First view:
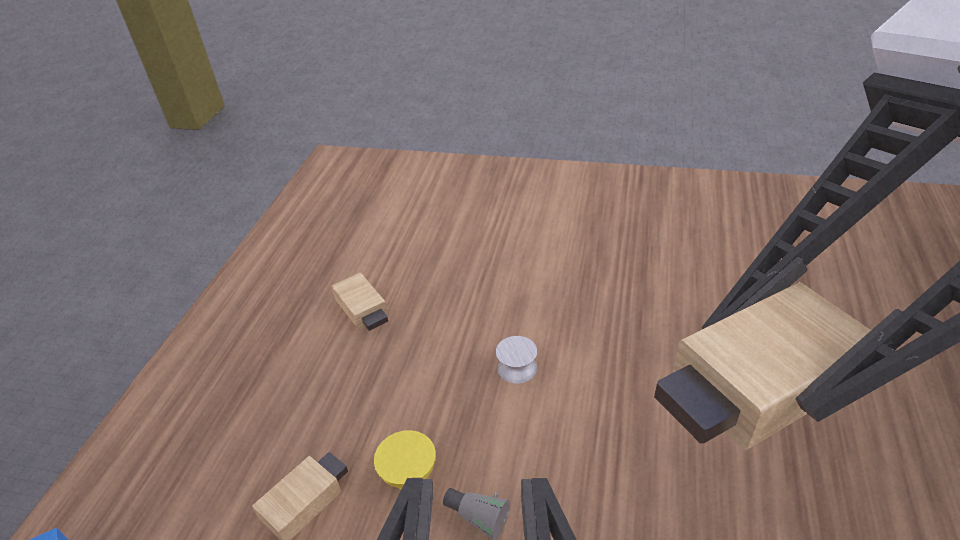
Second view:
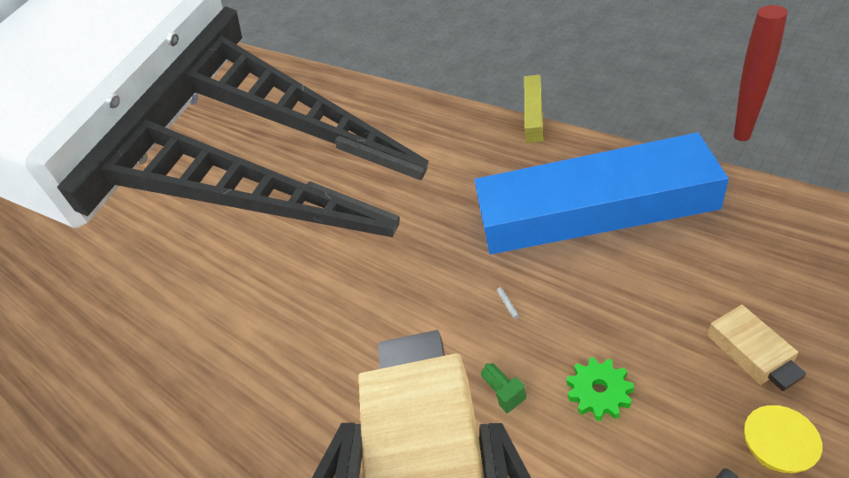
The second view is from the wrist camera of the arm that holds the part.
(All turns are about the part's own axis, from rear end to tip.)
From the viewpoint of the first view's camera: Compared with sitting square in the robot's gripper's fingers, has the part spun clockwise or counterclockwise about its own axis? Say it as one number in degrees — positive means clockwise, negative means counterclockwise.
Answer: 12

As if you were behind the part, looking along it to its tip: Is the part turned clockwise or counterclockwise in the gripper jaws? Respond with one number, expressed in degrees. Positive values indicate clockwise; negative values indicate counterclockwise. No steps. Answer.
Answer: -12
